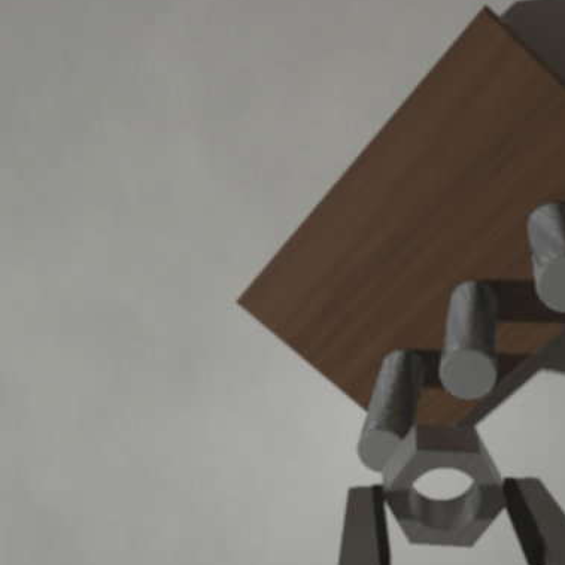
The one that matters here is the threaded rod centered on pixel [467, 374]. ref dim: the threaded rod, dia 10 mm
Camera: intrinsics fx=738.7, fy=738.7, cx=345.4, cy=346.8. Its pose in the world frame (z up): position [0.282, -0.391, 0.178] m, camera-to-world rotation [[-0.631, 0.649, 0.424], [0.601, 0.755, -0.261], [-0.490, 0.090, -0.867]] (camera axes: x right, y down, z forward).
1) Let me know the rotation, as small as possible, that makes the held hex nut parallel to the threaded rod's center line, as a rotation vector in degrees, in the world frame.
[3, 6, -3]
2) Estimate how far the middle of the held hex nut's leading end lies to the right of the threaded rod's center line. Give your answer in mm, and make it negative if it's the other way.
-2.6
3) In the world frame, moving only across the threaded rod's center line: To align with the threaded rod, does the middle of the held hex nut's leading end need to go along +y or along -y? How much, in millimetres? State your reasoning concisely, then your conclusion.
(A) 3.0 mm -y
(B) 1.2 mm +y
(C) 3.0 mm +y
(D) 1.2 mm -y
Move right ≈ 2.6 mm, along [-0.62, 0.71, -0.34]
Move to the far side ≈ -8.6 mm, along [0.78, 0.56, -0.27]
y: 2.6 × 0.71 + -8.6 × 0.56 = -3.0 mm
=> A
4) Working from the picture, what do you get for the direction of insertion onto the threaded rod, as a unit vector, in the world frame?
[0.00, -0.43, -0.90]
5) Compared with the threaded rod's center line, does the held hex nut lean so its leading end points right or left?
Left
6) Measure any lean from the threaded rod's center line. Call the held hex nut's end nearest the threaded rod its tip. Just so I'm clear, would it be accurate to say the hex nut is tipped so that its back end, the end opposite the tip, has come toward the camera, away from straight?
Yes
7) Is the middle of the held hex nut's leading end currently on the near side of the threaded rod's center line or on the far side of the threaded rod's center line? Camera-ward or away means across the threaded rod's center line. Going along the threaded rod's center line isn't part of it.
Far side
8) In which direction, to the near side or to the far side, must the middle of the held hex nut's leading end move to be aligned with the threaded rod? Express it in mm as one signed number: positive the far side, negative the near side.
-8.6
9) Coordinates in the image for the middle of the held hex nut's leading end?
(441, 470)
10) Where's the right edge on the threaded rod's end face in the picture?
(495, 377)
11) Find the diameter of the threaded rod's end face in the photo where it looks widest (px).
56
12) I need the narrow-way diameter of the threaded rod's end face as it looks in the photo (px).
49
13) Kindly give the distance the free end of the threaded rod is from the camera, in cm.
13.0 cm
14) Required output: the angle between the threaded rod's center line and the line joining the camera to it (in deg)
26
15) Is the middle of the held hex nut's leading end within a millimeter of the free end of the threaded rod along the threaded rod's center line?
No
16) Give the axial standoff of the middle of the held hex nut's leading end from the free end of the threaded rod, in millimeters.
17.6
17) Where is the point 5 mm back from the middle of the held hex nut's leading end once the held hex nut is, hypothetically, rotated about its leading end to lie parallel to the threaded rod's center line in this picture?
(439, 489)
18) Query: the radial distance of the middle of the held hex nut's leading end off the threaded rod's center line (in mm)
9.0
